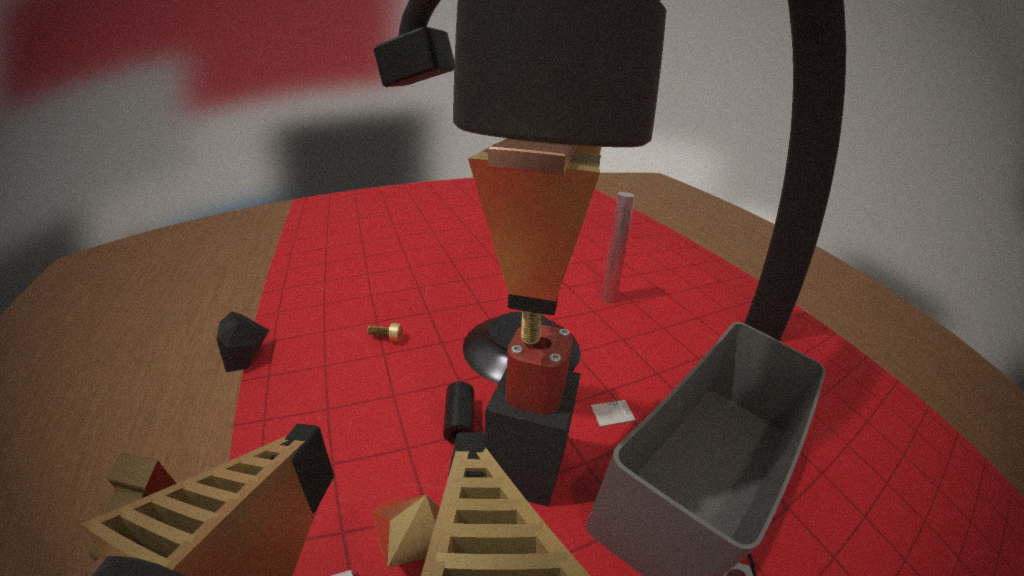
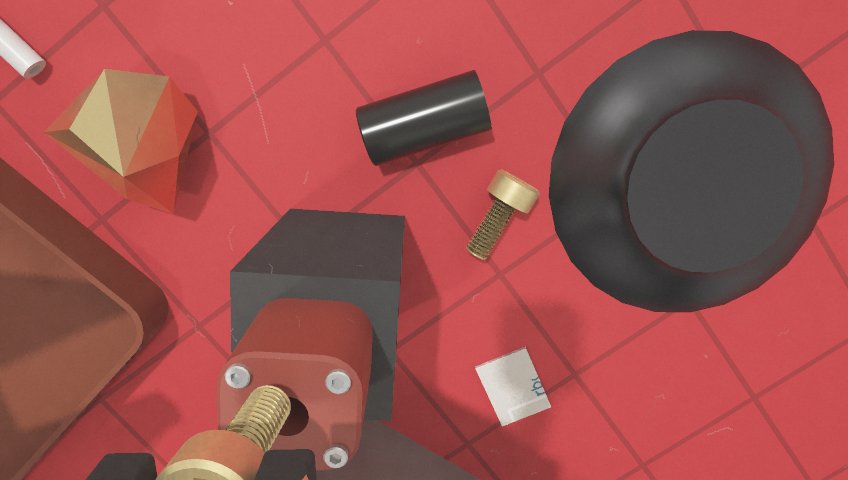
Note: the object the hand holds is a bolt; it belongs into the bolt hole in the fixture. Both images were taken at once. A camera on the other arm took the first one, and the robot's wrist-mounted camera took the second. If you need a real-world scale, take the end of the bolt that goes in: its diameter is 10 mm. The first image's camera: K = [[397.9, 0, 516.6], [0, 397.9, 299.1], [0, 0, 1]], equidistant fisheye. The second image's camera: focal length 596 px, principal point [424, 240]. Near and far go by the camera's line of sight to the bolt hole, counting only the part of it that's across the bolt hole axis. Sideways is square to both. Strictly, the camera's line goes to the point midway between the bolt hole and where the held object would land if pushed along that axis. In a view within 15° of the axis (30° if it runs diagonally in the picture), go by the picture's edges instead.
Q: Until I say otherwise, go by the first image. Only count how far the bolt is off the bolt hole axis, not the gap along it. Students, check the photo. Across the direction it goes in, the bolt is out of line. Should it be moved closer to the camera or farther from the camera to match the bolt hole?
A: Farther

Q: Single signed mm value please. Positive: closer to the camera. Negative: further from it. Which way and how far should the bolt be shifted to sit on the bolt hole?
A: -2

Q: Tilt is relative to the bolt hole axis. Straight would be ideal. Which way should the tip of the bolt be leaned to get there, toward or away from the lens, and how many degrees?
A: Toward the lens, 6°

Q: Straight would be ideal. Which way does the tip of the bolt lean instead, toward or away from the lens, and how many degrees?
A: Away from the lens, 6°

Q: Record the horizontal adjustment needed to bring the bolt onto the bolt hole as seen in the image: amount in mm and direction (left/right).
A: 6 mm right

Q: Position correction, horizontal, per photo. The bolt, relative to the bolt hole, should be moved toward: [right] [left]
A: Right
